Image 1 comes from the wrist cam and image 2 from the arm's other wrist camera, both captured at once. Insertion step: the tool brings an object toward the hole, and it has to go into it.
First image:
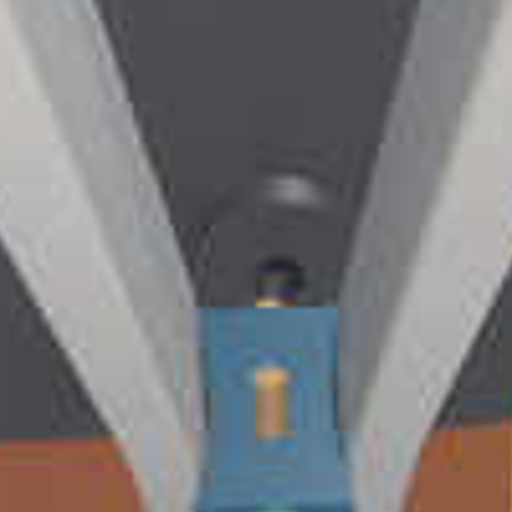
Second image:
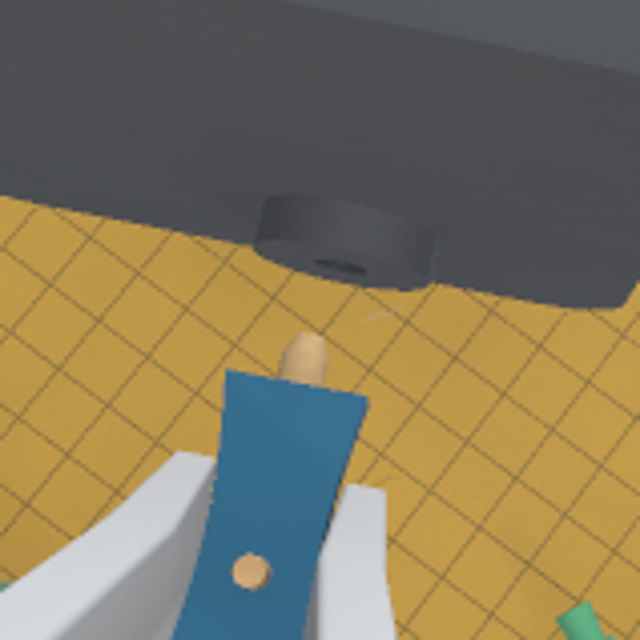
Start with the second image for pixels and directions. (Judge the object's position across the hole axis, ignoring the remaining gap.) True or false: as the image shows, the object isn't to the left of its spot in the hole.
False

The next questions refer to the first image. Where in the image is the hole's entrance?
x=278, y=279

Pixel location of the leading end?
x=267, y=309

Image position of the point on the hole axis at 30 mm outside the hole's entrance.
x=285, y=453

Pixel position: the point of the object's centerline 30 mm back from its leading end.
x=273, y=493

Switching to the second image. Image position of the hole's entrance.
x=340, y=266

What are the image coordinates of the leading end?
x=310, y=335

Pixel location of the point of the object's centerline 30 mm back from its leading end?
x=245, y=633

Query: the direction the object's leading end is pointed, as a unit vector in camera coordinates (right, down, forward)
[0.18, -0.96, 0.20]

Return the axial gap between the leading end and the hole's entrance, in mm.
8 mm

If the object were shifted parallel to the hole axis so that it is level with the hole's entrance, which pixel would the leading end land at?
x=327, y=261

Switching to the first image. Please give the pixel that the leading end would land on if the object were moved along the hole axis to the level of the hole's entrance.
x=265, y=267

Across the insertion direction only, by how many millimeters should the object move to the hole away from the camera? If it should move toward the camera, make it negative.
+1 mm

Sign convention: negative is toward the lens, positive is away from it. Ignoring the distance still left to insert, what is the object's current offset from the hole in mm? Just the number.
-1
